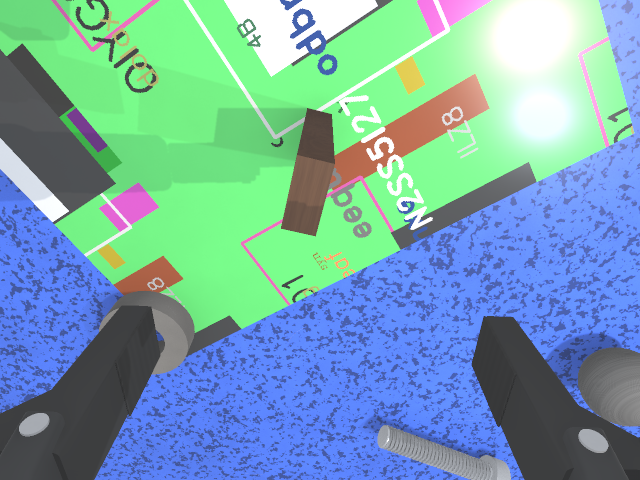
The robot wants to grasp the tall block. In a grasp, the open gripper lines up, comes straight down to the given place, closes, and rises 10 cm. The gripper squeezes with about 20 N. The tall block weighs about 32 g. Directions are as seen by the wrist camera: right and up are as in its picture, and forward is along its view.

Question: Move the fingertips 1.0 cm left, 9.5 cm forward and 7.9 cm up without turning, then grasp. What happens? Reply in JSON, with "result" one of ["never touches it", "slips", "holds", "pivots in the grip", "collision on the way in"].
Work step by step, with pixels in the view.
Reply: Open fingertips: [209, 129] and [385, 134]
Their height above the table: 5.7 cm
Way in: clear.
The fingers overlap it by 4.6 cm from their tips.
Width at the pads: 1.8 cm
Once gripped, the pads press on it head-on.
Weight: about 32 g
Center of mass: [310, 161], 1.4 cm horizontally from the middle of where it's gripped
The pads can hold that.
Answer: {"result": "holds"}
